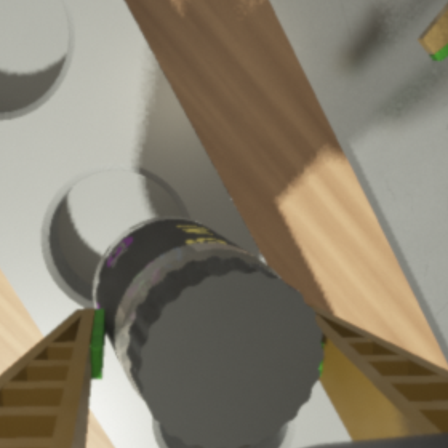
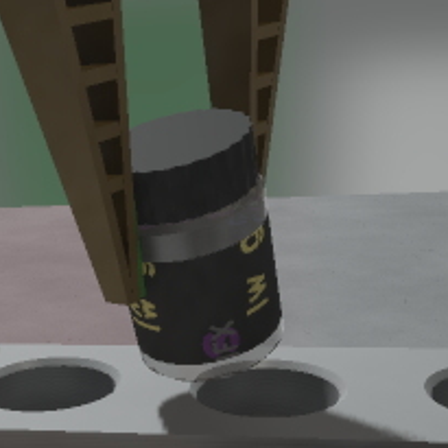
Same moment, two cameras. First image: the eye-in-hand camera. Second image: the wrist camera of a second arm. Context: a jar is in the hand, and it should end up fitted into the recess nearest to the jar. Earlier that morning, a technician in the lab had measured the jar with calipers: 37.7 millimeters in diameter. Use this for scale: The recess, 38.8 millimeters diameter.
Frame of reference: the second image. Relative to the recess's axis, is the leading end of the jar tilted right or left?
right

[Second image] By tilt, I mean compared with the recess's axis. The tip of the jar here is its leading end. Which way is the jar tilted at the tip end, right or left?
Right

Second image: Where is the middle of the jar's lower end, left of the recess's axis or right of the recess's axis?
left

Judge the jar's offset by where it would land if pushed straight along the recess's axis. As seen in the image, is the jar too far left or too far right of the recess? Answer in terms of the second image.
Too far left

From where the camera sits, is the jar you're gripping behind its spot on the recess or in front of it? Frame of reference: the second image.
In front

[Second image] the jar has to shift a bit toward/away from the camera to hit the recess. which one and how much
away, 6.4 mm

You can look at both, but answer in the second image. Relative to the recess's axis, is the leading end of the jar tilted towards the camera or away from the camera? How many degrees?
away, 12 degrees
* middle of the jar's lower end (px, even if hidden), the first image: (163, 287)
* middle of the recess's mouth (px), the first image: (116, 242)
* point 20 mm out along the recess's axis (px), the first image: (109, 258)
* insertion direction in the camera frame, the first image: [0.09, -0.31, 0.95]
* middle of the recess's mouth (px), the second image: (267, 386)
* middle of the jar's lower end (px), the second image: (212, 345)
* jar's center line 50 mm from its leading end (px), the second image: (176, 159)
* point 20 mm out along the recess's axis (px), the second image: (269, 315)
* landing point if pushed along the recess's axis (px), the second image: (212, 395)
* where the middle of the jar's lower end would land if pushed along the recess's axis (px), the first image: (165, 273)

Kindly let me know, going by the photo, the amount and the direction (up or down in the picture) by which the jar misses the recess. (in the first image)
Down, 8.6 mm

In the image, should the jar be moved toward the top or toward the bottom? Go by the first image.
Top

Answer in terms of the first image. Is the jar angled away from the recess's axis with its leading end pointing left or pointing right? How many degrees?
left, 15 degrees

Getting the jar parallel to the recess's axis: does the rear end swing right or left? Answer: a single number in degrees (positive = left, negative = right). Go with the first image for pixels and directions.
15
